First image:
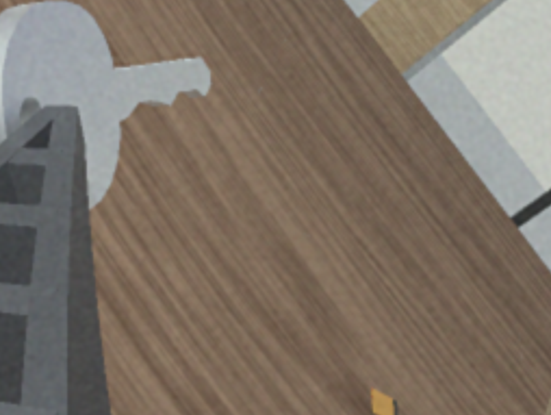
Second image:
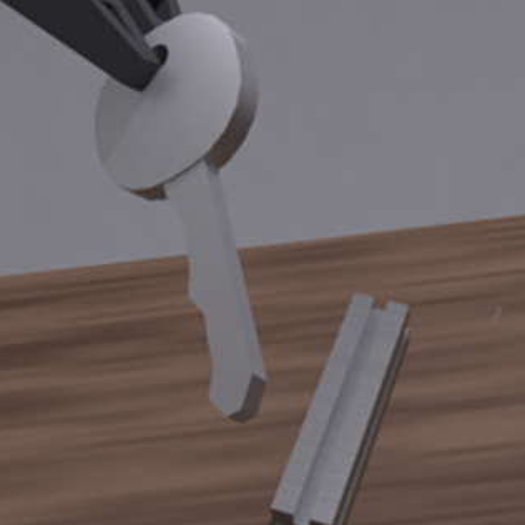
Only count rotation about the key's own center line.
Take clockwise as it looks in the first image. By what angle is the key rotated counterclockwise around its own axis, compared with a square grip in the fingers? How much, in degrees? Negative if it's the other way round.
5.1

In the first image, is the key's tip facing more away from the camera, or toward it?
away

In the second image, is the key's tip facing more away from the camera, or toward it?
toward
